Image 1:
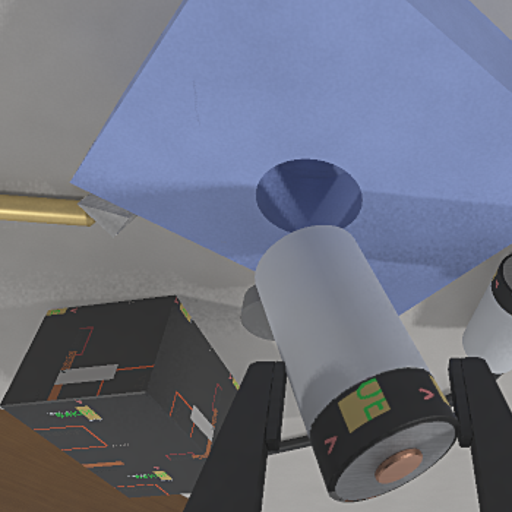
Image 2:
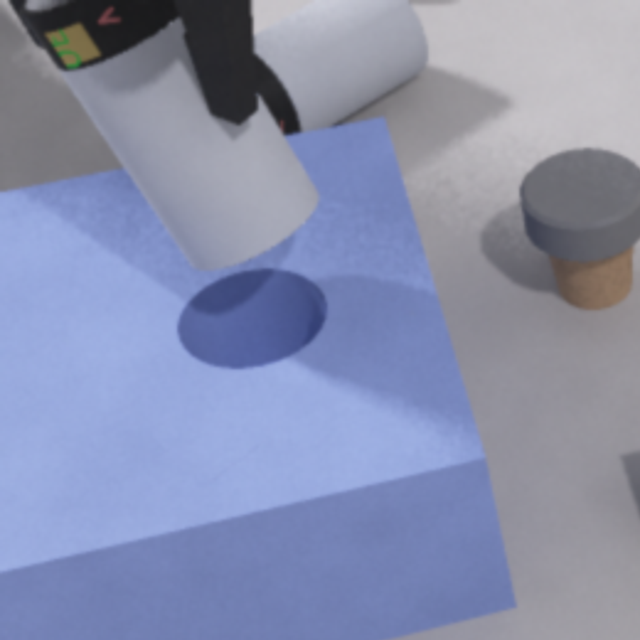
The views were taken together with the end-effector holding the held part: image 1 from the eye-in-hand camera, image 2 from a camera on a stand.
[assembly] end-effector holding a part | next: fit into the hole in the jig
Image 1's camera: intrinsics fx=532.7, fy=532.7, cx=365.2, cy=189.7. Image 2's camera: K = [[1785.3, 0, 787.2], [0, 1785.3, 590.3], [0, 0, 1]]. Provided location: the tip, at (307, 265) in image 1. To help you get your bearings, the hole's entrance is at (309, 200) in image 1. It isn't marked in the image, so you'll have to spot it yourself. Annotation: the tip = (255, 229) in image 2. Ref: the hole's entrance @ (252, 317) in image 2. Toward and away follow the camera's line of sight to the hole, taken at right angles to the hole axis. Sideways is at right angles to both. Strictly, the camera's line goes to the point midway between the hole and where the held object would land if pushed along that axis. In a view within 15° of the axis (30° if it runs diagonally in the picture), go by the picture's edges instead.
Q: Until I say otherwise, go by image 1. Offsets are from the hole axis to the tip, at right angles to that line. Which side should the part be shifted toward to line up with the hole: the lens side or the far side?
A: the lens side
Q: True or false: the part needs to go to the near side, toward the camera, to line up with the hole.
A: True
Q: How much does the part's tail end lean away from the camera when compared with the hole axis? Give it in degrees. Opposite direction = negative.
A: -5
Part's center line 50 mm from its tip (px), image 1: (397, 462)
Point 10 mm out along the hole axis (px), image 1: (306, 228)
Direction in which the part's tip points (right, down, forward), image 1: [-0.39, -0.60, 0.70]
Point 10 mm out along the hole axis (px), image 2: (239, 275)
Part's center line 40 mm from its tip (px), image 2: (125, 27)
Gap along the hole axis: 16 mm
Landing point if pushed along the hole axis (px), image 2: (276, 296)
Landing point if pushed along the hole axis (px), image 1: (311, 218)
